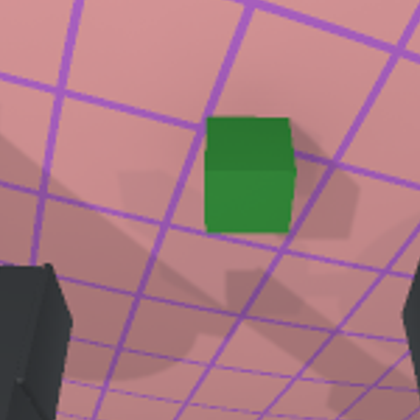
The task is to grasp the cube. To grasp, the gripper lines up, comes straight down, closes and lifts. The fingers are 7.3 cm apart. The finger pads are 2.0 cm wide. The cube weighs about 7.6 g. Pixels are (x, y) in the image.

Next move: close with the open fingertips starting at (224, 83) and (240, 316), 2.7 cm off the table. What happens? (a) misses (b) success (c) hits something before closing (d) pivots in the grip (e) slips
a
